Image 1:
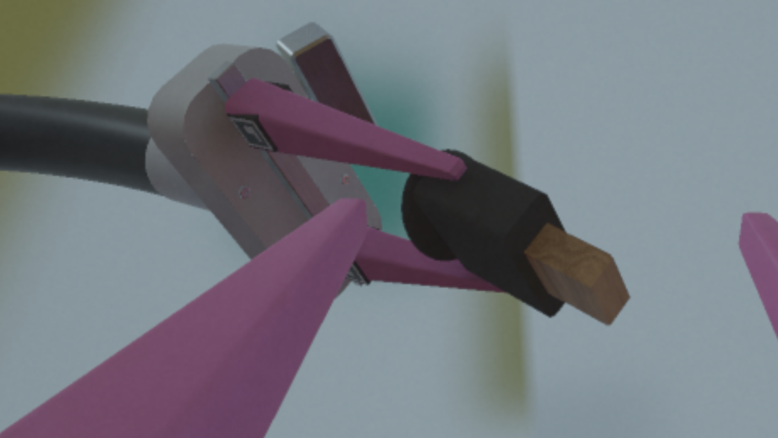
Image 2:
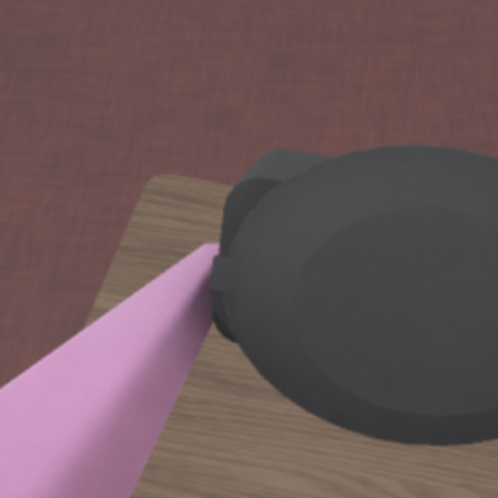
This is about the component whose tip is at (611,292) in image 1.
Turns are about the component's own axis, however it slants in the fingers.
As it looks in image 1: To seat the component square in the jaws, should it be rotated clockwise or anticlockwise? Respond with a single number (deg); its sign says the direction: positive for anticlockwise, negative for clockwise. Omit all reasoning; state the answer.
-8
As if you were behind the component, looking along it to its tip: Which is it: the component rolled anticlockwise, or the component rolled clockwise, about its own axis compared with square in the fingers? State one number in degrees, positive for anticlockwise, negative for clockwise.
-8
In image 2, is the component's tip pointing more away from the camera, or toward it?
away
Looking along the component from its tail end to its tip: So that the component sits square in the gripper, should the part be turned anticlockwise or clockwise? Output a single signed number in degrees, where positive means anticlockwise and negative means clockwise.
8
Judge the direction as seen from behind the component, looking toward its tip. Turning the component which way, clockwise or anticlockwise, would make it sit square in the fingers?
anticlockwise
